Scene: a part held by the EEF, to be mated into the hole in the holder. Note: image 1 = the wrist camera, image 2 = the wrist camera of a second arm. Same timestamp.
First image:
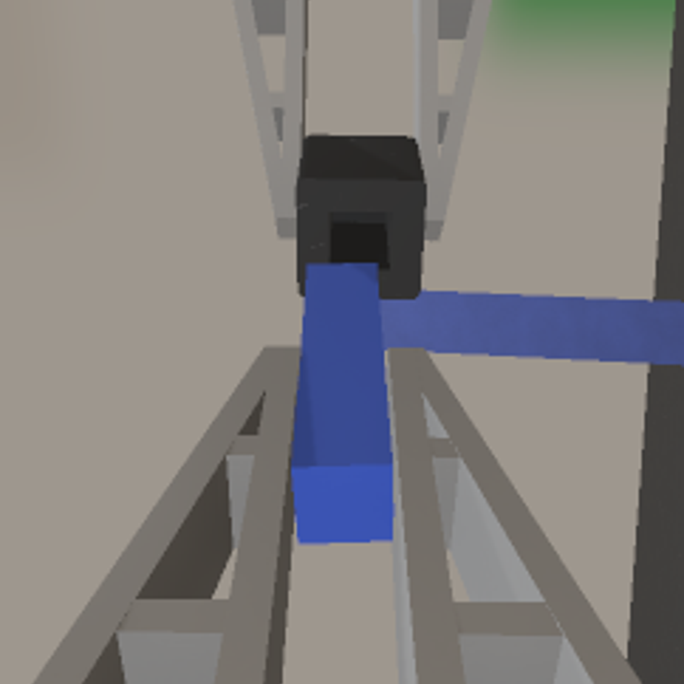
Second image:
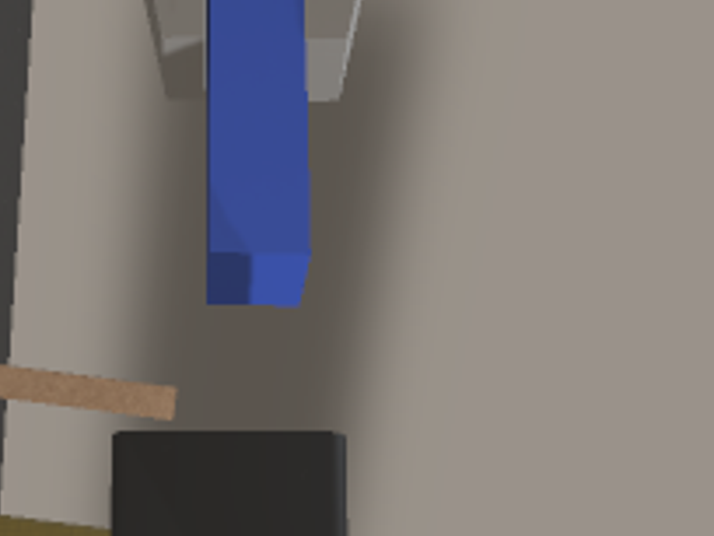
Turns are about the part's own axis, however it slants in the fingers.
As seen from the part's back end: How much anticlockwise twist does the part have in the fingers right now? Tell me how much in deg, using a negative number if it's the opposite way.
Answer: 3
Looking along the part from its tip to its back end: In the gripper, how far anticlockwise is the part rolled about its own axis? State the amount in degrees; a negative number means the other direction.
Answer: -3
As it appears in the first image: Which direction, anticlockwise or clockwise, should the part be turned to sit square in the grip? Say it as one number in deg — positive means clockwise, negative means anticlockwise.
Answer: 3
